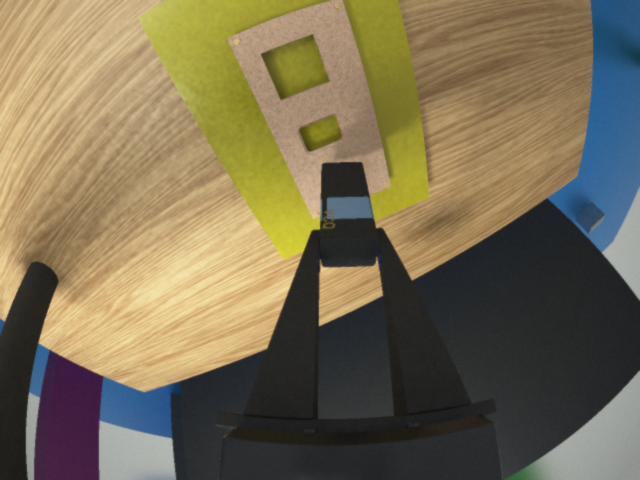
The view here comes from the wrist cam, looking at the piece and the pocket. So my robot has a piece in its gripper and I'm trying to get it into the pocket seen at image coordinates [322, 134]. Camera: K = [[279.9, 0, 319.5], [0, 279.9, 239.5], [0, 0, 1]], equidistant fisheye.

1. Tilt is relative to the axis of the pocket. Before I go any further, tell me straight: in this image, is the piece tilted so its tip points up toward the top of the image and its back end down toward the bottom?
Yes
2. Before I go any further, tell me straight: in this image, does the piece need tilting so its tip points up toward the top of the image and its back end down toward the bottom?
No
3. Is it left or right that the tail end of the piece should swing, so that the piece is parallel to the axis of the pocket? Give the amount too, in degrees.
right, 15 degrees
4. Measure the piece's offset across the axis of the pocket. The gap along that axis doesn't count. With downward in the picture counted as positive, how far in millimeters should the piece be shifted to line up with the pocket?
-21.0 mm
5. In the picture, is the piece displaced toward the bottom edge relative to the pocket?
Yes
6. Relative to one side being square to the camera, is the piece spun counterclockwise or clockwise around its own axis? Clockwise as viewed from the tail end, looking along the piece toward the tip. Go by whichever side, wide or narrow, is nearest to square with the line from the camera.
clockwise
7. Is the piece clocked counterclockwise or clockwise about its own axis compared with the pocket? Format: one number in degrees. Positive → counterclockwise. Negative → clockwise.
-15
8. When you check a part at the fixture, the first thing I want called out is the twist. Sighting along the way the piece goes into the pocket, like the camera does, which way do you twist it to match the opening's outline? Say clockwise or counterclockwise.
counterclockwise
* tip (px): (342,174)
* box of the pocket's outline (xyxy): [298, 114, 344, 154]
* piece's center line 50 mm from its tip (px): (346,216)
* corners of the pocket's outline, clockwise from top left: (298,129), (336,114), (344,139), (308,154)
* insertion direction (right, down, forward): [-0.25, -0.66, 0.71]
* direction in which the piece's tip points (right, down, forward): [0.01, -0.71, 0.71]
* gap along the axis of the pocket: 35.8 mm
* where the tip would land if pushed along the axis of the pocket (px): (329,155)
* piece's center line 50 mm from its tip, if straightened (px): (366,212)
